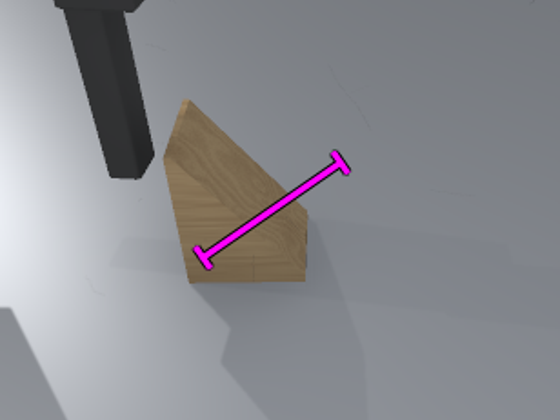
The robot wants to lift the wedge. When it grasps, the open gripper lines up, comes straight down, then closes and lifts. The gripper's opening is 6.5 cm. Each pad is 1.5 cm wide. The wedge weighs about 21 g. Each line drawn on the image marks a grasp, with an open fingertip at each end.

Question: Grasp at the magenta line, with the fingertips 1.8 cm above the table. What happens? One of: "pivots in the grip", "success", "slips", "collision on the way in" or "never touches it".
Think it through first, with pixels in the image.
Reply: Open fingertips: (202, 257) and (340, 162)
Way in: clear.
The fingers overlap it by 2.7 cm from their tips.
They meet a corner or a slope.
That's too steep for friction to hold.
Answer: slips
